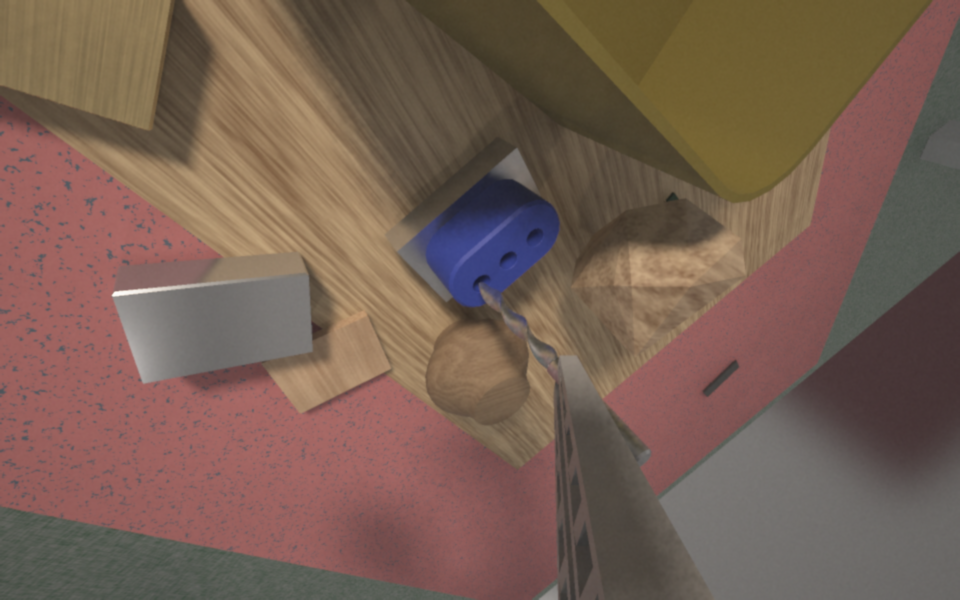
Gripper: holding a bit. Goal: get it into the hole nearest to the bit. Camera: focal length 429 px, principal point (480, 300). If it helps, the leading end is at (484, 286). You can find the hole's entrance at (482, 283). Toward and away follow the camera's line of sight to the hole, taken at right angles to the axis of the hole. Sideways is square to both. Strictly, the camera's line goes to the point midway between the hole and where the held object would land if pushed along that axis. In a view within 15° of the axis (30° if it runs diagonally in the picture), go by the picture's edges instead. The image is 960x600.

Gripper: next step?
It's lined up and straight, so guide it straight in.
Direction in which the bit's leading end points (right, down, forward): [-0.48, -0.55, 0.69]
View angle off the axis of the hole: 45.2°
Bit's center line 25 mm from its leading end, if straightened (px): (526, 333)
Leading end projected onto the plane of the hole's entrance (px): (481, 284)
